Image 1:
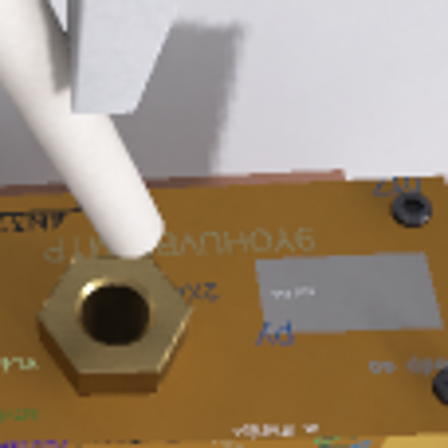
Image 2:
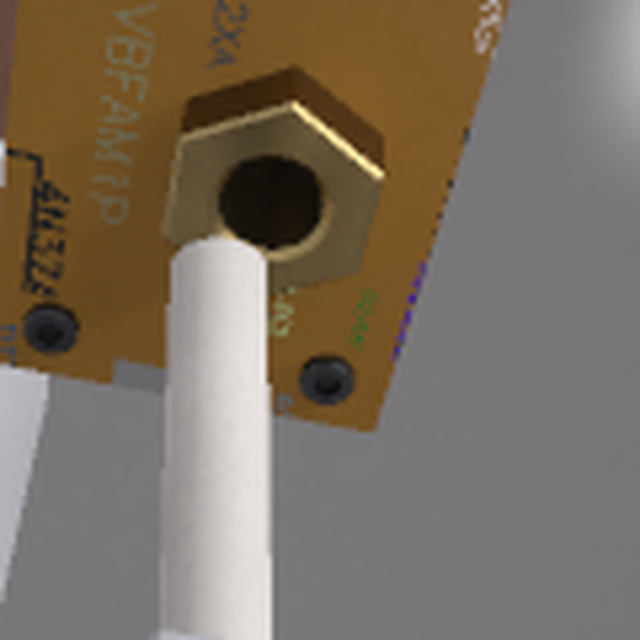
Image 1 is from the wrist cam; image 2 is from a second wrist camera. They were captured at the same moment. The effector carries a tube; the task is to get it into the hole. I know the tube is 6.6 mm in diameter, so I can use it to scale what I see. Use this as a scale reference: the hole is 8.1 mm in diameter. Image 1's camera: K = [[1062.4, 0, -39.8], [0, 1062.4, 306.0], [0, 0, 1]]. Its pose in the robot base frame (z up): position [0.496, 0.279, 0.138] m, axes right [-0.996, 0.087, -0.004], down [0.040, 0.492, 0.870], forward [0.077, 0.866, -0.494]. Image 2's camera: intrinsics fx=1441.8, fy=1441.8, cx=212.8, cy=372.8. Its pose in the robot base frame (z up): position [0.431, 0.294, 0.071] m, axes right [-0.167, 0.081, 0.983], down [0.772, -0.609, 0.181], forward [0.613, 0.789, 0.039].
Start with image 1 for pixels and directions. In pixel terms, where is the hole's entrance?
(115, 310)

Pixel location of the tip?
(132, 229)

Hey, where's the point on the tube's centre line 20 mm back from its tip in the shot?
(80, 140)

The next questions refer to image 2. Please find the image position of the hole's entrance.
(270, 209)

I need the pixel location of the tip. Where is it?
(218, 268)

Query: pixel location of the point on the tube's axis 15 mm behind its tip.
(216, 455)

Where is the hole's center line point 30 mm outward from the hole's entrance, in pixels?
(245, 469)

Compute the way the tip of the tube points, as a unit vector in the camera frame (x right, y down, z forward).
[0.01, -0.83, 0.56]

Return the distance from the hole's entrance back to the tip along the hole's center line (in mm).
11.8

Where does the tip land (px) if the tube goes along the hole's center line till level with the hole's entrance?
(230, 182)

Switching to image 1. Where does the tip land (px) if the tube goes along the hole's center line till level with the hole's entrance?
(127, 285)

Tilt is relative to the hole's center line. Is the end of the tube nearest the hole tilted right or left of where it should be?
right

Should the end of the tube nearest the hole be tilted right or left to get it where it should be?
left

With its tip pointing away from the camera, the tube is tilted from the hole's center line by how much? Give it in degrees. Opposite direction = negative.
10

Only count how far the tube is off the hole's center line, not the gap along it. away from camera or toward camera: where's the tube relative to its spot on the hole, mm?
away from camera, 3.6 mm

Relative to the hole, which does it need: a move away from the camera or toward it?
toward
